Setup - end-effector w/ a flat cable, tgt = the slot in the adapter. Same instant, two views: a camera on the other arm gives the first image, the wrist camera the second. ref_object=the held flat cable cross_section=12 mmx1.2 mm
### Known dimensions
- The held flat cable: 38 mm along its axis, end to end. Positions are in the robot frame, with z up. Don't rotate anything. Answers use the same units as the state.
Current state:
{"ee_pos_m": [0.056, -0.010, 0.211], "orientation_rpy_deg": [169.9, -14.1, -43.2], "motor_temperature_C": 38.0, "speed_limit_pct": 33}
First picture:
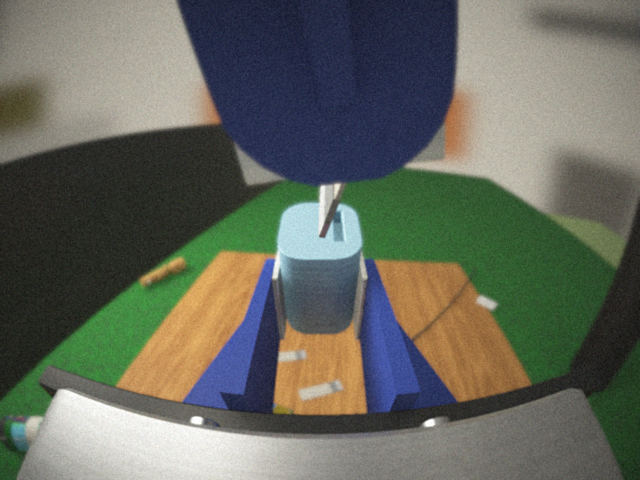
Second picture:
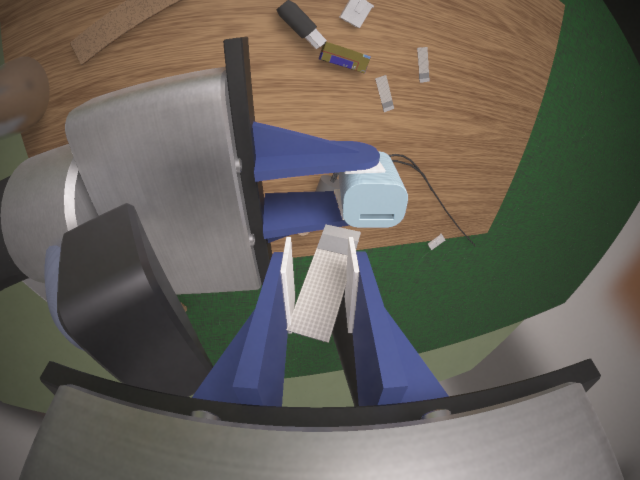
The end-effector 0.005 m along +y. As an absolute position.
[0.056, -0.005, 0.211]

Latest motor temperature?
38.0 C
